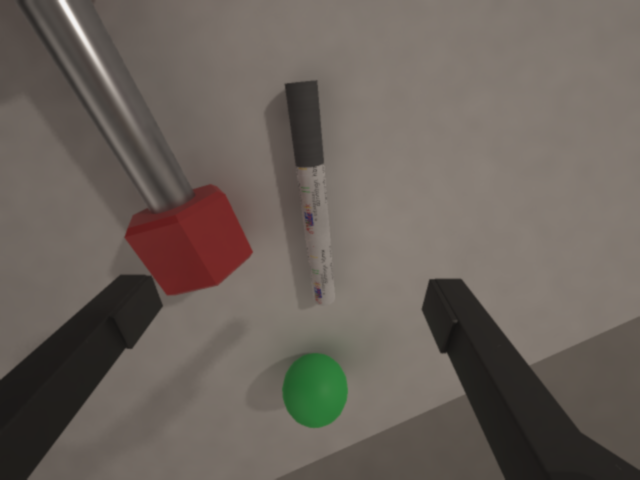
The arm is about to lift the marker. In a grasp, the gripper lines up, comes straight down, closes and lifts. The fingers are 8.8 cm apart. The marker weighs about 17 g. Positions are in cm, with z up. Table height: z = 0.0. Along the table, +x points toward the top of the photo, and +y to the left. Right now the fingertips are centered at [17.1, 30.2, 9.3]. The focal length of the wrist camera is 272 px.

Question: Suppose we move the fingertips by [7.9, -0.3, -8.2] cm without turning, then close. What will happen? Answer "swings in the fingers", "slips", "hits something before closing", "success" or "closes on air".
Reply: closes on air

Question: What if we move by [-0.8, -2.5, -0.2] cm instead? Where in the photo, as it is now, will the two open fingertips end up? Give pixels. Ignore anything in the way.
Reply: [240, 303] and [491, 307]
